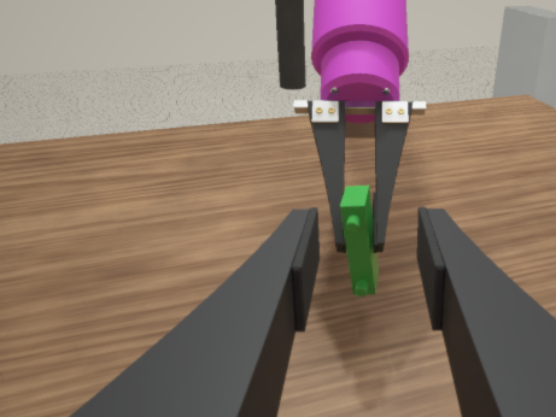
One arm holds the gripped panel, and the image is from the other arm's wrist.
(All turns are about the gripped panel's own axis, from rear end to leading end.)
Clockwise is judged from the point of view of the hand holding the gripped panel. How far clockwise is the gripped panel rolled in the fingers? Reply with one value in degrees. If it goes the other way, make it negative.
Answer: 6.8

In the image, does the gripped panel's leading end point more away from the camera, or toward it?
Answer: Toward

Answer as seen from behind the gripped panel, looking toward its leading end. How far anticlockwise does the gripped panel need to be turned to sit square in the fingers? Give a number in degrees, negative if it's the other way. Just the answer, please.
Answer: 6.8
